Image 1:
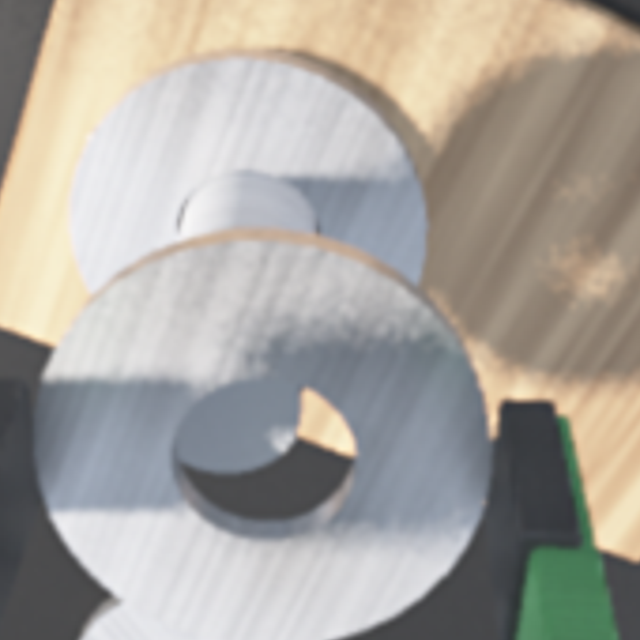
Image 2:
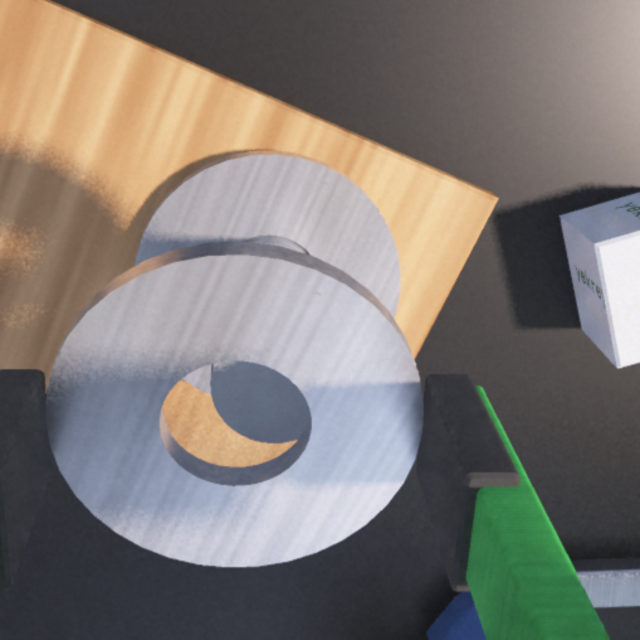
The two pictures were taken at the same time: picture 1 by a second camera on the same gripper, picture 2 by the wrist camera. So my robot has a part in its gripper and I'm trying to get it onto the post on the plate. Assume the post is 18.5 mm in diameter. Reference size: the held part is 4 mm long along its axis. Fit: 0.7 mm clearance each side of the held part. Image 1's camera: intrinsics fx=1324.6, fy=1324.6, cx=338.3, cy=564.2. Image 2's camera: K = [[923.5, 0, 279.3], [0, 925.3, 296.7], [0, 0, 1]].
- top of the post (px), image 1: [221, 407]
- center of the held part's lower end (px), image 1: [265, 444]
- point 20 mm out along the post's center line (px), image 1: [203, 516]
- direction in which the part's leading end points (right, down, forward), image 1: [0.01, -0.54, 0.84]
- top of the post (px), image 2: [275, 385]
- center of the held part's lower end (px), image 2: [236, 407]
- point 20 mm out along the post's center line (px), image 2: [280, 457]
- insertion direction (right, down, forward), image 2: [-0.04, -0.35, 0.94]
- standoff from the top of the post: 7 mm
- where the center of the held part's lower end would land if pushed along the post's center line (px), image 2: [236, 385]
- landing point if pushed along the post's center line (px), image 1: [269, 409]

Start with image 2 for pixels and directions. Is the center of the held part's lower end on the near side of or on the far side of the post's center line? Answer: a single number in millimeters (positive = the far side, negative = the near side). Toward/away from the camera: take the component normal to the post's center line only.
0

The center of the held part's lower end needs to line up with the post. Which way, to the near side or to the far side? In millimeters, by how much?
0 mm

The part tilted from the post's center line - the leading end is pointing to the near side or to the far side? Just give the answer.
near side

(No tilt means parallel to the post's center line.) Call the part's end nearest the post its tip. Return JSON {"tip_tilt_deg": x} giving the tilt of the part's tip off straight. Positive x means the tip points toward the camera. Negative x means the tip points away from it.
{"tip_tilt_deg": 7}

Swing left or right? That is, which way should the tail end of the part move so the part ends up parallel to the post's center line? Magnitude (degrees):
right, 1°
